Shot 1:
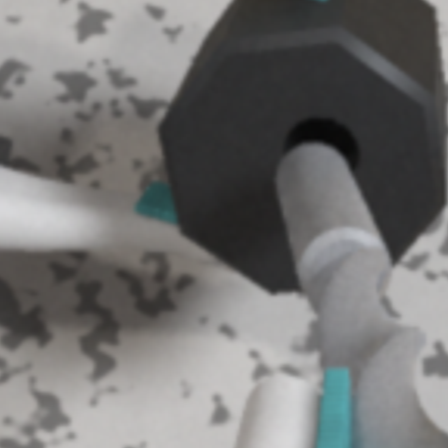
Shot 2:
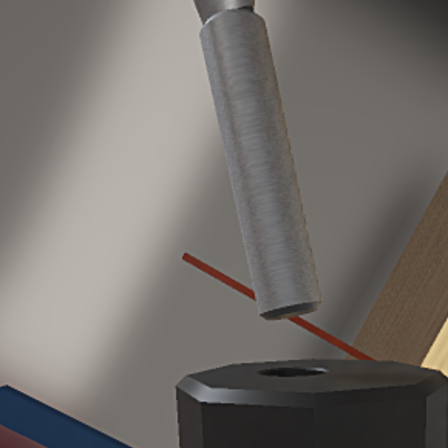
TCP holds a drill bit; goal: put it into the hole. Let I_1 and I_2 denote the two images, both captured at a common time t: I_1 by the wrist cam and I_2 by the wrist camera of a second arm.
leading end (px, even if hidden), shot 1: (312, 178)
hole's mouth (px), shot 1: (320, 154)
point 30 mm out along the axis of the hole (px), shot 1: (304, 226)
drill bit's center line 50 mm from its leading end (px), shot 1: (344, 269)
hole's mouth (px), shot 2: (292, 371)
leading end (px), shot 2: (292, 315)
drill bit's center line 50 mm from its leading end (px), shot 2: (234, 37)
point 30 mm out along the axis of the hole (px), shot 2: (288, 206)
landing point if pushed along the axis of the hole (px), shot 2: (293, 372)
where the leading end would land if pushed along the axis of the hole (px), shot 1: (317, 154)
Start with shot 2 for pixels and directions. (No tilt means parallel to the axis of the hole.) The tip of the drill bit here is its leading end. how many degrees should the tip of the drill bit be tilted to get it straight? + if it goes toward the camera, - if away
-8°
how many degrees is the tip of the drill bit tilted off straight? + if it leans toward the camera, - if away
+8°
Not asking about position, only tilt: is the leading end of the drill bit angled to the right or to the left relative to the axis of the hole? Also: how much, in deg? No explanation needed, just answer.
right, 11°
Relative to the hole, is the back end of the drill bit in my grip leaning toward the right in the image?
No
